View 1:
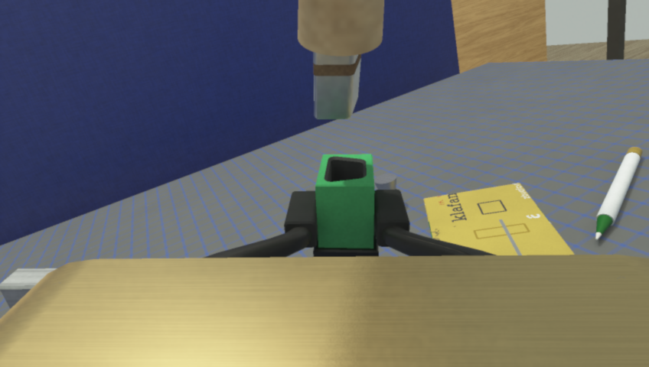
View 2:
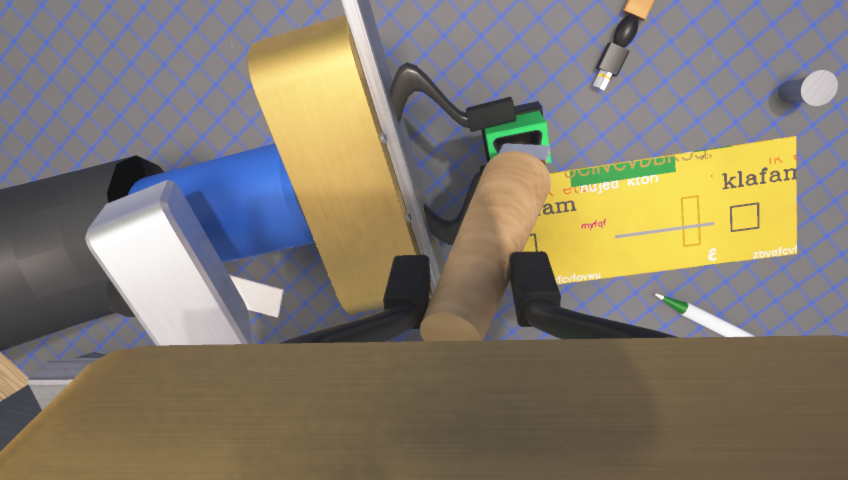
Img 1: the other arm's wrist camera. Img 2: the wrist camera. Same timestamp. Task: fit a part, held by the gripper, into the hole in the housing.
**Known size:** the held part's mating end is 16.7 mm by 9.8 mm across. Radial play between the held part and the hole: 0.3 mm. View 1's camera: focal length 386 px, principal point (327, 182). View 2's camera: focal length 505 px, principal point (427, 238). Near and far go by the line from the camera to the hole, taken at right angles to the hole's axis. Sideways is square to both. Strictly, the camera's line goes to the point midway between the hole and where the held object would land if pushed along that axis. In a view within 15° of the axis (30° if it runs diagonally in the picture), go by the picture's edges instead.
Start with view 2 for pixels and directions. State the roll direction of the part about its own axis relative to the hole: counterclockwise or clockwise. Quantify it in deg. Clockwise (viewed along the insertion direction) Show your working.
Across its leading end, its midline runs from (504, 155) to (549, 158)
Matched to the hole, that would run from (504, 158) to (548, 154)
So it's rolled about 9° clockwise
So: 9 deg clockwise
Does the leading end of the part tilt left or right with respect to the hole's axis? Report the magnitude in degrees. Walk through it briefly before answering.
Leading end at (526, 156)
50 mm back along its center line: (495, 230)
If it were straight, that would be at (548, 211)
The difference has a component of 56.7 px left
At about 3.81 px/mm, that's 56.7 / 3.81 = 14.9 mm
Its tail end leans asin(14.9 / 50) = 17° that way, so its leading end points right
So: 17 deg right
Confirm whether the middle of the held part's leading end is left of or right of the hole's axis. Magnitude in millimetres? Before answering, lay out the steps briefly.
Leading end at (526, 156), hole at (518, 148)
Gap along the axis ≈ 18.6 mm
Pushed straight in, it lands at (520, 142)
Its miss has a component of 3.8 px right
Scale that way ≈ 2.67 px/mm
Offset = 3.8 / 2.67 = 1.4 mm
So: 1.4 mm right
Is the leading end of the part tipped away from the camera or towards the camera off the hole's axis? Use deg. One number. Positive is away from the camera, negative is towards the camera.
-1
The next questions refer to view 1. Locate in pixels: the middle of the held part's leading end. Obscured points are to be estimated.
(337, 105)
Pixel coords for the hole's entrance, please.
(346, 168)
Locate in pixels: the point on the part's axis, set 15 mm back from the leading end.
(339, 54)
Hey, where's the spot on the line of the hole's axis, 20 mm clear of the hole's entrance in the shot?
(345, 101)
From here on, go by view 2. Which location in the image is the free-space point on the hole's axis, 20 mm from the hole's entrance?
(524, 164)
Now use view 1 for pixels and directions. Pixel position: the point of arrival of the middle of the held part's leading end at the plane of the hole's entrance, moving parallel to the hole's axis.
(339, 166)
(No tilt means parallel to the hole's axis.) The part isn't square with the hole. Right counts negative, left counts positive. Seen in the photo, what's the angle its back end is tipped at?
-3°
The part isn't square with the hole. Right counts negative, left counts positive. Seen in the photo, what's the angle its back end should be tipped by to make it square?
3°
